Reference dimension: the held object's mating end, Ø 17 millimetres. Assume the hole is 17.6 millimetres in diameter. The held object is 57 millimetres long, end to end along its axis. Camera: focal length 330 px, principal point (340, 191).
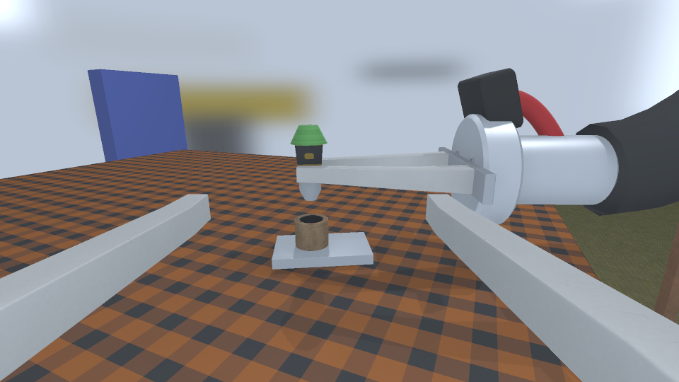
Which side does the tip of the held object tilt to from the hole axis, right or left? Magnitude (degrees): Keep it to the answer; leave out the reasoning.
0.0°
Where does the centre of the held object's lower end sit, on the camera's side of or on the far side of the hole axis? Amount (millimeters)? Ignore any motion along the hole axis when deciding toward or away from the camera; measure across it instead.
Hard to tell from this view: somewhere between 3.0 mm to the camera's side and 7.0 mm to the far side. I'd look again from closer, or from another side.
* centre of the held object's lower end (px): (310, 199)
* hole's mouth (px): (311, 219)
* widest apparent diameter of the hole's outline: 22 px
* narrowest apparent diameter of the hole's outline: 8 px
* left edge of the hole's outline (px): (300, 219)
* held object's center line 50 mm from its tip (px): (308, 135)
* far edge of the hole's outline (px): (311, 215)
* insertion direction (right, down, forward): [0.01, 0.96, 0.26]
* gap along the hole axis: 16.5 mm
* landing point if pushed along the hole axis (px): (311, 219)
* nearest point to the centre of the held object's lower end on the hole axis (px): (310, 199)
